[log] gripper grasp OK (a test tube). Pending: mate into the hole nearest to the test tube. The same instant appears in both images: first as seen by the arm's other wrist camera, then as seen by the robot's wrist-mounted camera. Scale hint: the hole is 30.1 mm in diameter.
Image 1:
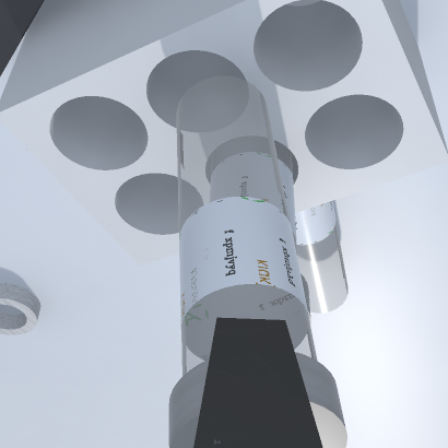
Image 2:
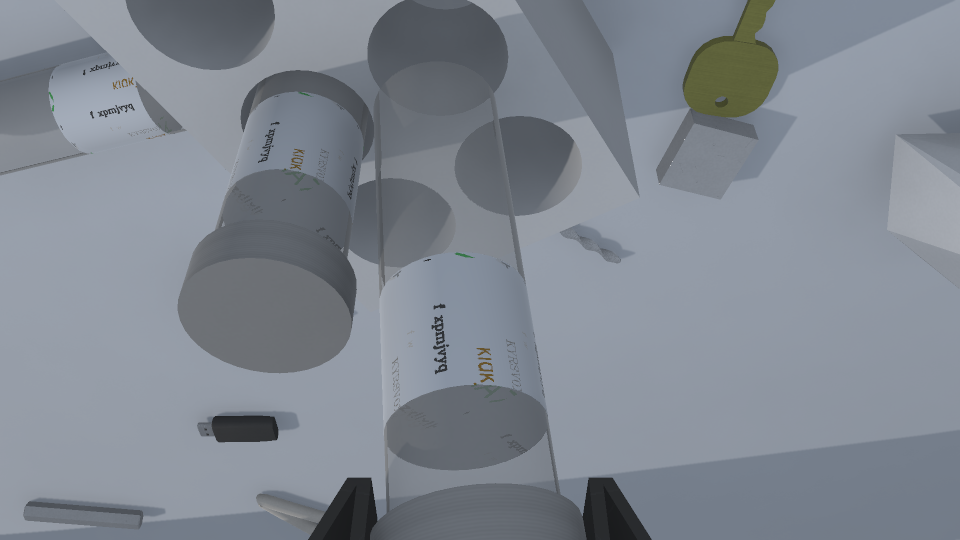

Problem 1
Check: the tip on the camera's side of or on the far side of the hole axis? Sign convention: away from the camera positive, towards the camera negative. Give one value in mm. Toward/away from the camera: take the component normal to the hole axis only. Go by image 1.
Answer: +0.5
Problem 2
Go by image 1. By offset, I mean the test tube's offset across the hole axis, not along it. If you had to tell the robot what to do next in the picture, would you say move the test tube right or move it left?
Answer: I'd say move it left.
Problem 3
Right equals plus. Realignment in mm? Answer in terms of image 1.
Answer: -7.4 mm
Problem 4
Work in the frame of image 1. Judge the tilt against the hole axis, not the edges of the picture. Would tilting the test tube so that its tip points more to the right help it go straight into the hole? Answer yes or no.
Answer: yes
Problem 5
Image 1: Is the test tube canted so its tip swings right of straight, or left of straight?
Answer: Left
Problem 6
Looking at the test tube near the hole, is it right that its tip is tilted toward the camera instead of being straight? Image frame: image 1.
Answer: No
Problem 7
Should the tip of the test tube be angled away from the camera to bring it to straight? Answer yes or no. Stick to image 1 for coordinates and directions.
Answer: no
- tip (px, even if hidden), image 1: (222, 113)
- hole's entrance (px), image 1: (197, 93)
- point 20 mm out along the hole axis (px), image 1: (193, 138)
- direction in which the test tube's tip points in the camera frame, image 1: [-0.08, -0.64, 0.77]
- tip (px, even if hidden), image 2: (434, 108)
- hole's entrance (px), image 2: (437, 58)
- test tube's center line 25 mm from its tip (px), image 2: (443, 191)
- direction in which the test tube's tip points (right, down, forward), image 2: [-0.10, -0.76, 0.65]
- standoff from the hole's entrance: 7.9 mm
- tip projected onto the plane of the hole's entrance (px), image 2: (436, 87)
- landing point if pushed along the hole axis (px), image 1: (222, 96)
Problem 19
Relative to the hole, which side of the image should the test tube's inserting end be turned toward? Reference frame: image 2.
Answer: Right
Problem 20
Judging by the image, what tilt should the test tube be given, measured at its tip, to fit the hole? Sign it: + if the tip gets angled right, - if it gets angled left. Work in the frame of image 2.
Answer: 5.9°
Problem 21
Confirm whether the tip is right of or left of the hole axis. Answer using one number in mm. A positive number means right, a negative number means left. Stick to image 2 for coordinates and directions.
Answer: 0.0
